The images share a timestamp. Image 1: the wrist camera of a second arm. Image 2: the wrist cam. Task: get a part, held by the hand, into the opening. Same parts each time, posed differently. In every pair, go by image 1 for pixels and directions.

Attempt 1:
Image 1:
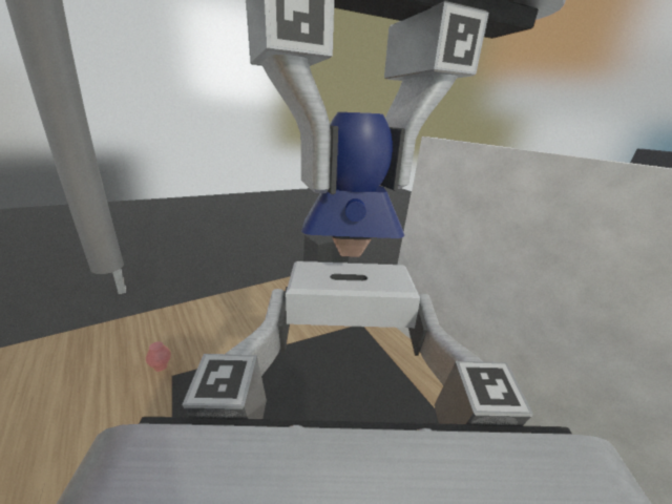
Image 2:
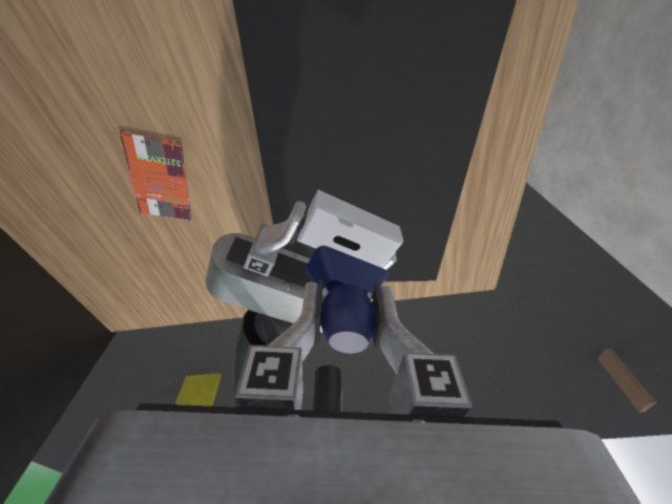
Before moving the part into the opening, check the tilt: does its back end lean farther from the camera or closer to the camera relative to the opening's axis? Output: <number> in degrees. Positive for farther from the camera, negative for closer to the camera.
0.1
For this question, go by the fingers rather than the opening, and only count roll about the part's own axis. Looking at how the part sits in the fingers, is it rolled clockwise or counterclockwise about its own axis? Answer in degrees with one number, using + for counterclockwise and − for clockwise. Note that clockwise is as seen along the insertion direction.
-22.8
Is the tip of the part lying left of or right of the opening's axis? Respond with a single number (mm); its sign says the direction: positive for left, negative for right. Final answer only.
0.0
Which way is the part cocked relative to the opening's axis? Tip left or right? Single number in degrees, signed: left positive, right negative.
0.1
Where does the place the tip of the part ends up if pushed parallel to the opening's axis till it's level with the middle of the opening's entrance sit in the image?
[348, 277]

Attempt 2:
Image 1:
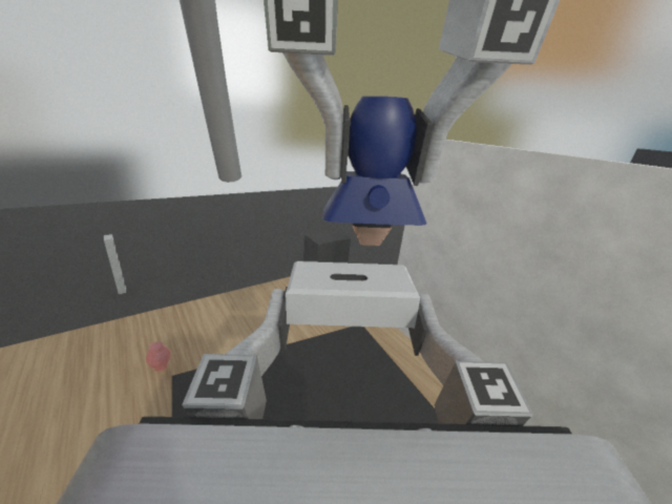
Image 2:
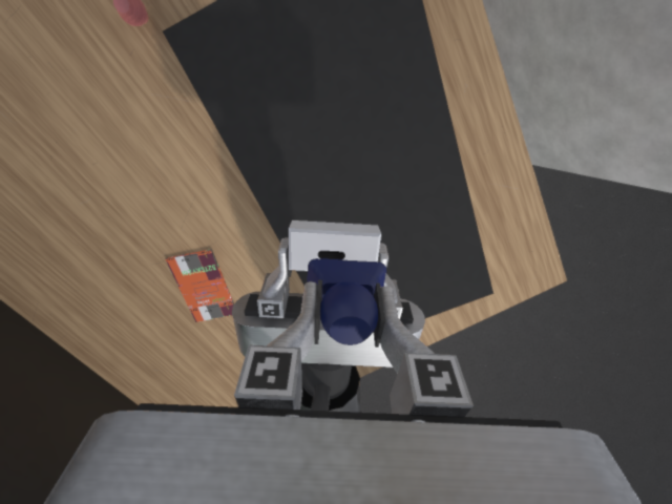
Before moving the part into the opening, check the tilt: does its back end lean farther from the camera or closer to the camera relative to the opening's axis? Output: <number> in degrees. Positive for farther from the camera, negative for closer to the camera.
0.0
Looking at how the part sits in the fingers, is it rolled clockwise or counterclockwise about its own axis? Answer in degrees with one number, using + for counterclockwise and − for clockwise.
0.0
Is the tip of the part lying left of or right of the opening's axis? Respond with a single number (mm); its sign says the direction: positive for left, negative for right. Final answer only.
-7.8
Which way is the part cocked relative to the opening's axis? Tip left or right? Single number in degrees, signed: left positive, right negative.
0.2
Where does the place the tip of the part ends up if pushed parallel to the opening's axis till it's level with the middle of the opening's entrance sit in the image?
[366, 277]

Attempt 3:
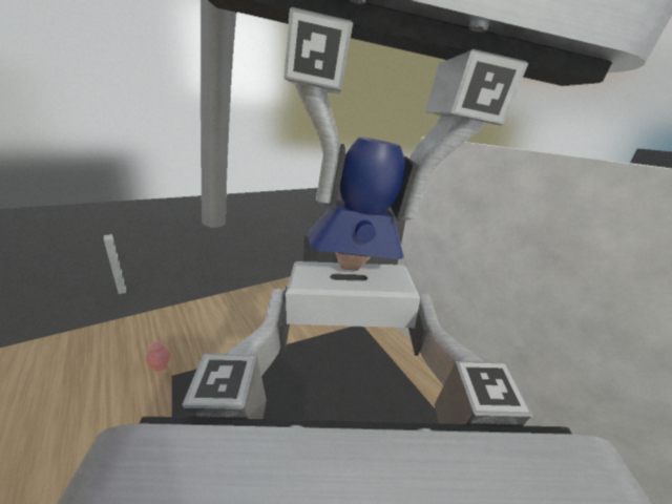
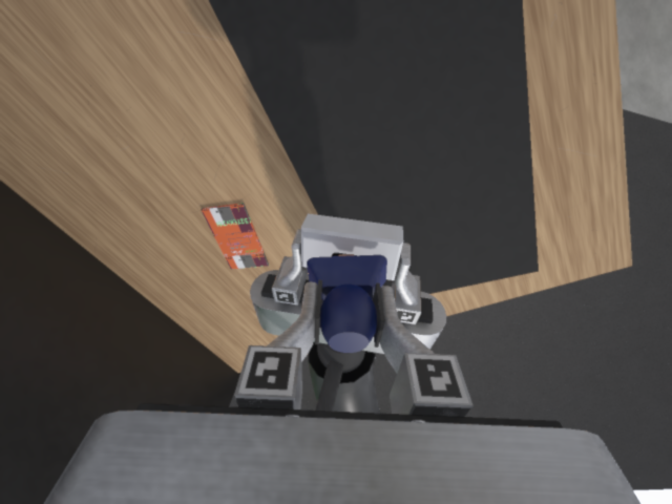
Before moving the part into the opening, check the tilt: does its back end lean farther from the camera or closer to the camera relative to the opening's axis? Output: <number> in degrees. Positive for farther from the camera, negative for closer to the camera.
-1.1
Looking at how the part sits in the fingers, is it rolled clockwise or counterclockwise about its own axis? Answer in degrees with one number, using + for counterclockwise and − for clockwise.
7.0
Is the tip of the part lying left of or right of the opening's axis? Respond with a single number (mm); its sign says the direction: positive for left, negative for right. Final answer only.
-0.1
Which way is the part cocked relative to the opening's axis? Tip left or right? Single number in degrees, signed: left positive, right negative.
8.3
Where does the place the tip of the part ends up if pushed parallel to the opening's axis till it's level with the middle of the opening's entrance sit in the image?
[349, 273]
